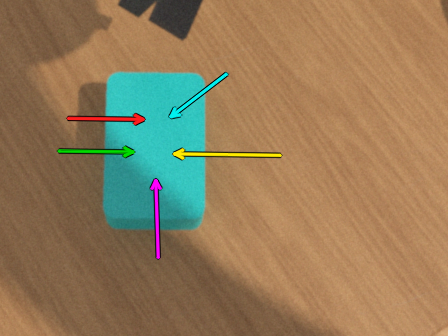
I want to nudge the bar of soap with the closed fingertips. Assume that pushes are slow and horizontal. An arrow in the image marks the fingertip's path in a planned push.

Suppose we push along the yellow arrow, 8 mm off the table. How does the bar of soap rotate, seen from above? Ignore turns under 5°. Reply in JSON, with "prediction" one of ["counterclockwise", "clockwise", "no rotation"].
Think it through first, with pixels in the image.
The push goes from [280, 155] to [174, 153].
In the image, it goes mostly left.
The center of mass is at [155, 151].
The push's line passes through the center of mass.
Pushing left, through the center of mass, slides it with almost no turn.
Answer: {"prediction": "no rotation"}
